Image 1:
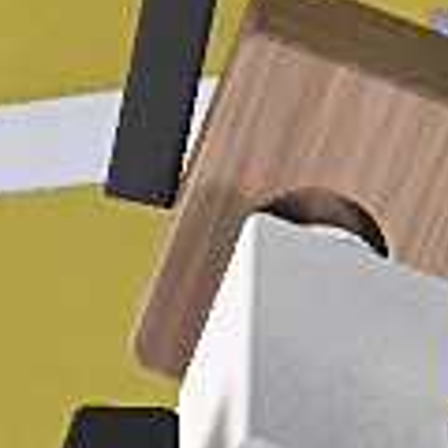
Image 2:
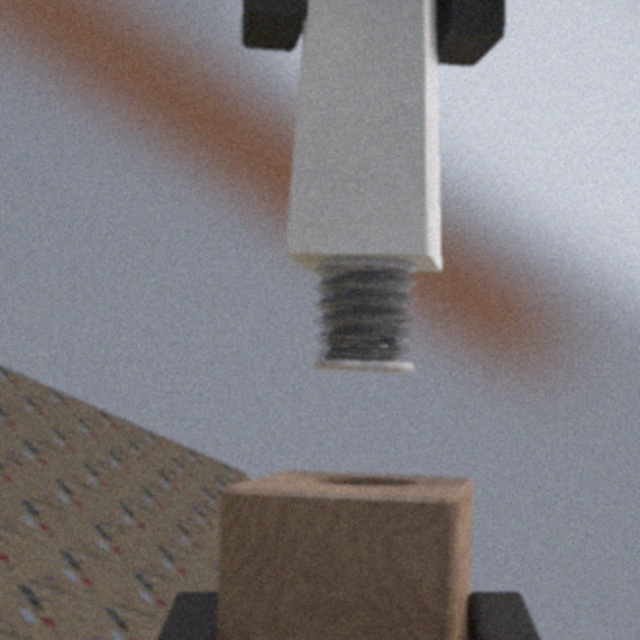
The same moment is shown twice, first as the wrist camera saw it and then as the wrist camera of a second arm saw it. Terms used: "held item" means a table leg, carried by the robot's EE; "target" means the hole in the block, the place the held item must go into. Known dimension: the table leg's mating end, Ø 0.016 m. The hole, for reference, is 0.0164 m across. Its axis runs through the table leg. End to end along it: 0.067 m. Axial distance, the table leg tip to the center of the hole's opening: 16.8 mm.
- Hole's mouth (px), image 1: [315, 265]
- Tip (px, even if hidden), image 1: [317, 296]
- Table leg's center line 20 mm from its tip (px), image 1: [315, 360]
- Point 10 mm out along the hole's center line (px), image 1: [314, 291]
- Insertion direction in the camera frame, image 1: [0.02, -0.15, 0.99]
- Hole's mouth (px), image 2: [360, 480]
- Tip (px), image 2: [363, 370]
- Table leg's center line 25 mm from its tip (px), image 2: [367, 205]
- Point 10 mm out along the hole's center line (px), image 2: [362, 415]
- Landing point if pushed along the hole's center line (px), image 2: [359, 481]
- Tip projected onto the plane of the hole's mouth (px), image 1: [319, 251]
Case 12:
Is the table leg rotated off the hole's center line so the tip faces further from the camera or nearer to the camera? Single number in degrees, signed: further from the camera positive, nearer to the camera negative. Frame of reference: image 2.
0
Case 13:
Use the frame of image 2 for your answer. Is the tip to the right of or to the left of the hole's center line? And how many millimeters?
0.0 mm
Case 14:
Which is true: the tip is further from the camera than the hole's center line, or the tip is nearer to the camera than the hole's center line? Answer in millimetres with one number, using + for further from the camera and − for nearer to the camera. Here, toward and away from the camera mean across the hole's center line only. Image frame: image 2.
-1.7
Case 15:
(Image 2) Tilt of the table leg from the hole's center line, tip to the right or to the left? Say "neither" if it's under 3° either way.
neither
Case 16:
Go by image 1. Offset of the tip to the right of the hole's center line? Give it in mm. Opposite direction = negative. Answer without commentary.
0.3
